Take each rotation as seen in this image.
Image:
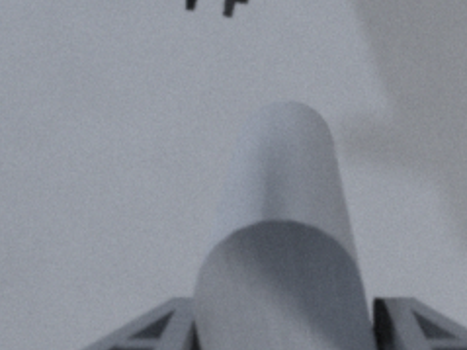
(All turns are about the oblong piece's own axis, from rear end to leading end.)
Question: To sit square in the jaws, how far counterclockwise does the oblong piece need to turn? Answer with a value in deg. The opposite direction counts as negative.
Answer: -11
